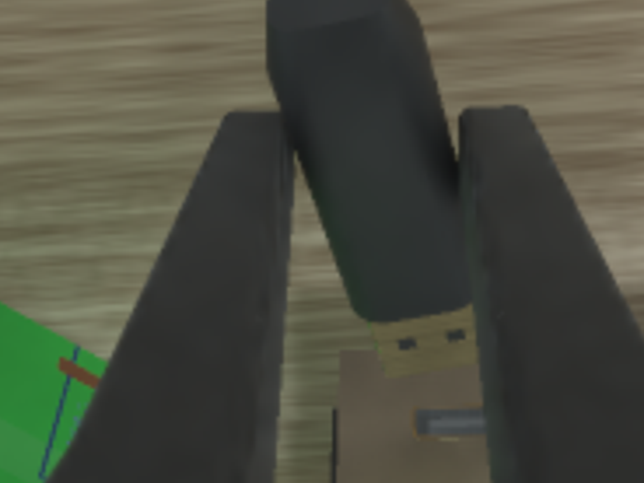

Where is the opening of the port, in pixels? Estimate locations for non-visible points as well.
[471, 421]
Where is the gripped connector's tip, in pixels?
[439, 355]
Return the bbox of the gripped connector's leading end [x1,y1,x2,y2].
[385, 329, 495, 380]
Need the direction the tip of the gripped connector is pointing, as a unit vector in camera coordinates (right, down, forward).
[0.21, 0.72, 0.66]
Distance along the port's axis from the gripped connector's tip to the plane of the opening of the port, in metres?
0.0079 m
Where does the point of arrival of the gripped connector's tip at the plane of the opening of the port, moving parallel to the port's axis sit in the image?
[439, 413]
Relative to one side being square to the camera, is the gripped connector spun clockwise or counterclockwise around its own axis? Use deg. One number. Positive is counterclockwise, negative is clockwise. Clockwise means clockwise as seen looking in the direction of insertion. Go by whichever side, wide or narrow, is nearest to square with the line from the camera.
-10
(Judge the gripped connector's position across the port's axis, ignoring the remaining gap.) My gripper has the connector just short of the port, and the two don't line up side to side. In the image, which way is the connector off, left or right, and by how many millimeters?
Left, 3.6 mm
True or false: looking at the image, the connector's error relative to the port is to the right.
False
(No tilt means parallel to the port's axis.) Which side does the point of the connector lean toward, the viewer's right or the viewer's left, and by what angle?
The viewer's right, 11°
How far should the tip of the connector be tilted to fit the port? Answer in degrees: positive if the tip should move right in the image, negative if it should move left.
-11°
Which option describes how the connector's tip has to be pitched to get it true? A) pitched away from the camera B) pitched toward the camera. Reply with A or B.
B
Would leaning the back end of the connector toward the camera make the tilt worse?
Yes
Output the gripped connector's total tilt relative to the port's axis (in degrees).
21
